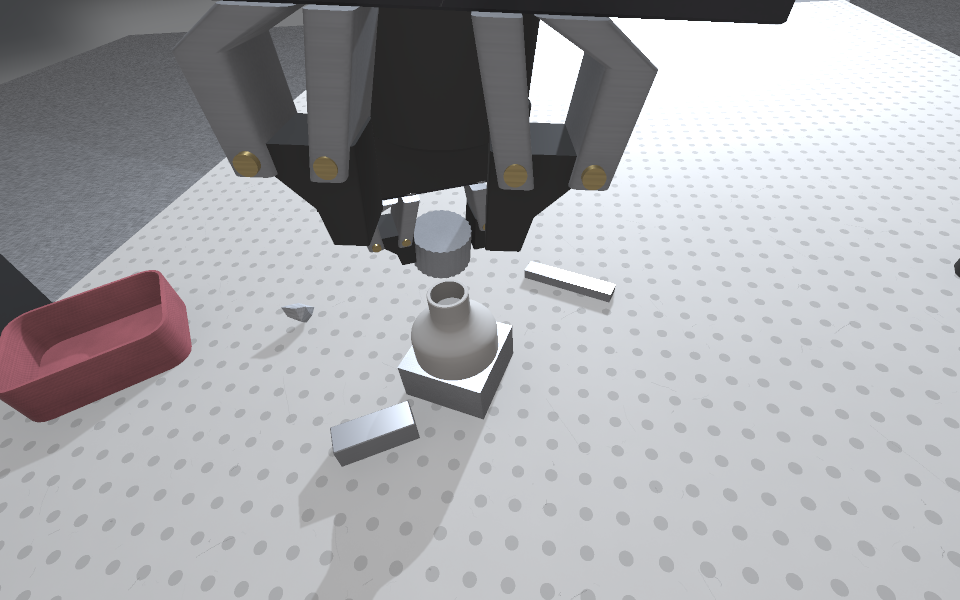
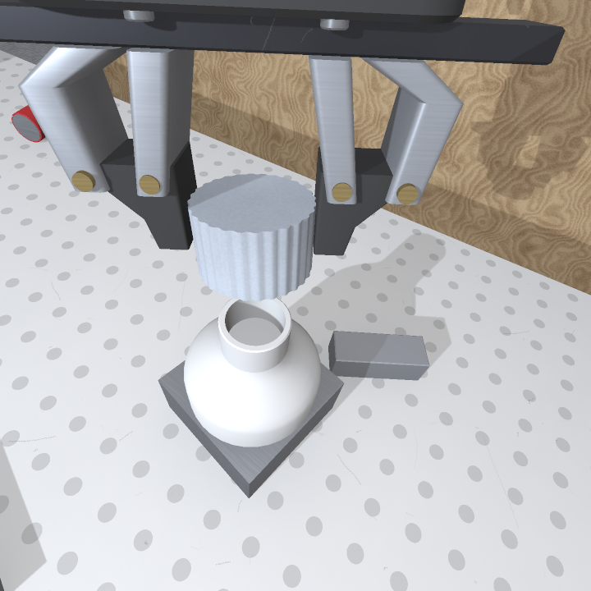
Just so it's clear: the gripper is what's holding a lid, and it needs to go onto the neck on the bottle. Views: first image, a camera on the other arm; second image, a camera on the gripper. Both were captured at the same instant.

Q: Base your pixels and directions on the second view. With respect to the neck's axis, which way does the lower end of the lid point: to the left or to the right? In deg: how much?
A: 3° right
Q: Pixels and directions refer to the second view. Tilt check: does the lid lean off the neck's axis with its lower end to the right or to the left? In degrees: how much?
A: 3° right
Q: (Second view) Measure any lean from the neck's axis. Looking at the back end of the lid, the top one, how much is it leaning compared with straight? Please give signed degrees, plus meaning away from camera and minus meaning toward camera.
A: +11°
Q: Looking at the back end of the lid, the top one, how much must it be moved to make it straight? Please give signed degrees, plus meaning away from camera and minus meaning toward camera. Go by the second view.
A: -11°
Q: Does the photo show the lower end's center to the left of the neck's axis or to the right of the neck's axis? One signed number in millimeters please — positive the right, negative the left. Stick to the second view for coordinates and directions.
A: -0.4
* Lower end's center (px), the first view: (441, 256)
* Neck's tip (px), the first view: (447, 292)
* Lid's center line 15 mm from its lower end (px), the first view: (441, 238)
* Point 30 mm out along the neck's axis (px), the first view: (440, 255)
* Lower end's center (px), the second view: (255, 263)
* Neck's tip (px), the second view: (255, 319)
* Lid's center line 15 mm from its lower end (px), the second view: (253, 220)
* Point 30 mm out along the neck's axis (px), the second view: (257, 263)
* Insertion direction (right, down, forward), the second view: [-0.10, 0.62, 0.78]
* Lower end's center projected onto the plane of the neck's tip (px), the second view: (254, 318)
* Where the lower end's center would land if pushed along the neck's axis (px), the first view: (448, 292)
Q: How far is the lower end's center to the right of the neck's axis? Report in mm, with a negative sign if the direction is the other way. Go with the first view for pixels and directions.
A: 0.5
